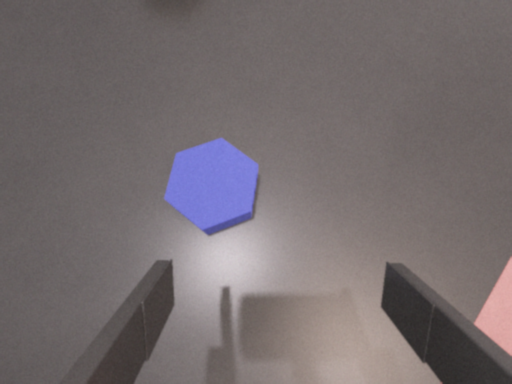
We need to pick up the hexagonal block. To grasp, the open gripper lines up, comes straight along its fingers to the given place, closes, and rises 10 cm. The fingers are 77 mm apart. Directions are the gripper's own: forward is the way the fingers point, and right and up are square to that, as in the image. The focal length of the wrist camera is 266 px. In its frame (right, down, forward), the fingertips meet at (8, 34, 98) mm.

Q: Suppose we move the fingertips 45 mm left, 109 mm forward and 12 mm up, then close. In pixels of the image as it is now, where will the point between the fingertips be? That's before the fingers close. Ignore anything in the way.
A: (206, 191)

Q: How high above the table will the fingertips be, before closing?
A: 33 mm

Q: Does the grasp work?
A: No

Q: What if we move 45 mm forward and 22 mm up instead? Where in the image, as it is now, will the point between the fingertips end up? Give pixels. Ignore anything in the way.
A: (272, 196)

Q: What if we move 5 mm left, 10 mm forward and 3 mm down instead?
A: (263, 276)

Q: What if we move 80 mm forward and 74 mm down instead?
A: (264, 317)

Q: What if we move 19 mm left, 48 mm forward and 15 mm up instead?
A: (236, 208)

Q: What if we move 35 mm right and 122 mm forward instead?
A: (307, 203)

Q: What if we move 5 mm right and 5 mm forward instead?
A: (289, 276)

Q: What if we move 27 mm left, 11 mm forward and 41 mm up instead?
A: (208, 166)
